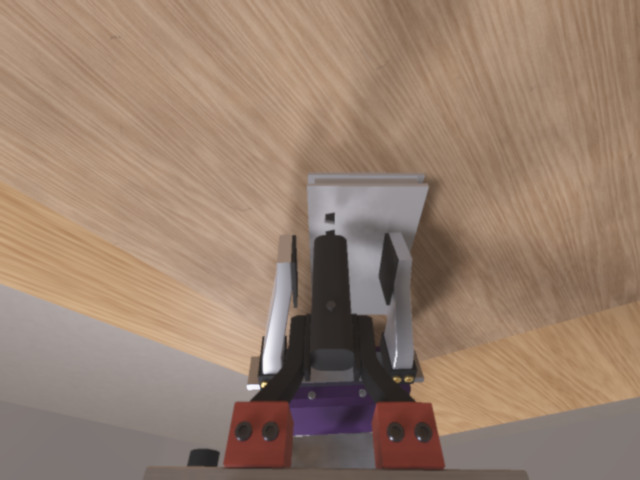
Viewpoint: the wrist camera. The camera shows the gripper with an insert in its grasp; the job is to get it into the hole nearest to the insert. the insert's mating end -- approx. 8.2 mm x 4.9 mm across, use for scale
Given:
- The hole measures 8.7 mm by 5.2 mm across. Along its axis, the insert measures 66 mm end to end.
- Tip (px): (330, 234)
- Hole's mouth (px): (330, 218)
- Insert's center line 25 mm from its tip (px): (330, 272)
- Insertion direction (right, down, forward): [0.01, -0.70, 0.71]
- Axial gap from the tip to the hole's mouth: 11 mm
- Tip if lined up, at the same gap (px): (330, 232)
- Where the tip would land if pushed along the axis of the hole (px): (330, 220)
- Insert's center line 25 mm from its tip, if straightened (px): (330, 272)
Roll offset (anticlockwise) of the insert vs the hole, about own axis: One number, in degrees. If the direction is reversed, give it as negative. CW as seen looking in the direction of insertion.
1
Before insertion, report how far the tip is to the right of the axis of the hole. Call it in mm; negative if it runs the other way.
0
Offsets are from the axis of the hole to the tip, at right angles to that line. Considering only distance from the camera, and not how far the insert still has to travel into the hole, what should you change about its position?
Move it closer to the camera
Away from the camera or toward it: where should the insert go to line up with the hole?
Toward it
